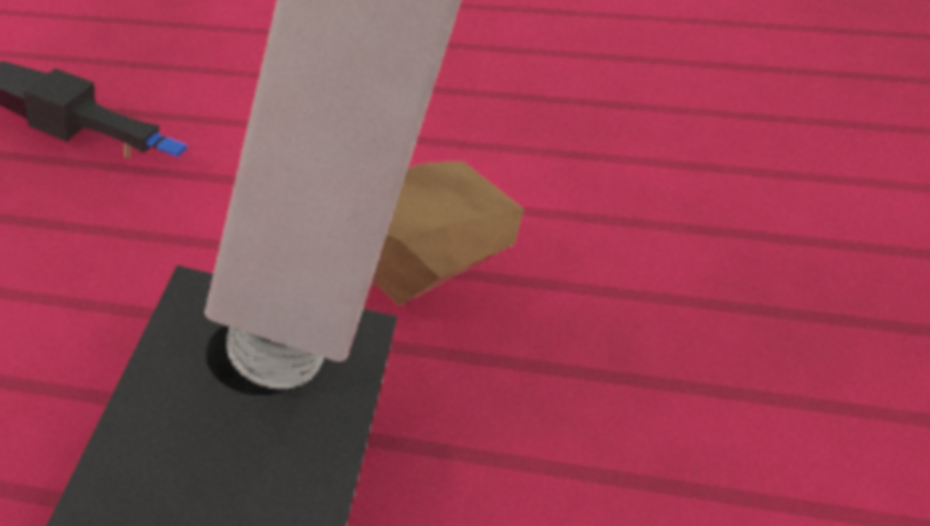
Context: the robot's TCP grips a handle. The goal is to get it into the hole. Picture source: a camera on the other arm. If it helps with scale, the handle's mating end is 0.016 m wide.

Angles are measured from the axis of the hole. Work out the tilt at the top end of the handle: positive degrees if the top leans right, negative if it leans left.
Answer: +6°

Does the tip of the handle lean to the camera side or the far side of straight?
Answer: It leans to the far side, by 2°.

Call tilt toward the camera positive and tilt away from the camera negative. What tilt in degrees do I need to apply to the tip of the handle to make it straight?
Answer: +2°

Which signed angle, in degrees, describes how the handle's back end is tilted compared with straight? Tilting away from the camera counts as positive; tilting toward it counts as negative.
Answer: -2°

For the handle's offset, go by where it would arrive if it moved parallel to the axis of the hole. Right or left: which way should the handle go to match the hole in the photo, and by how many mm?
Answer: Left, 2.7 mm

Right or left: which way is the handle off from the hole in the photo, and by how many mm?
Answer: Right, 2.7 mm

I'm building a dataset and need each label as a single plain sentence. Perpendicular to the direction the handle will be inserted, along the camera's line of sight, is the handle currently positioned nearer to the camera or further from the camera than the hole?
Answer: It is positioned nearer to the camera.
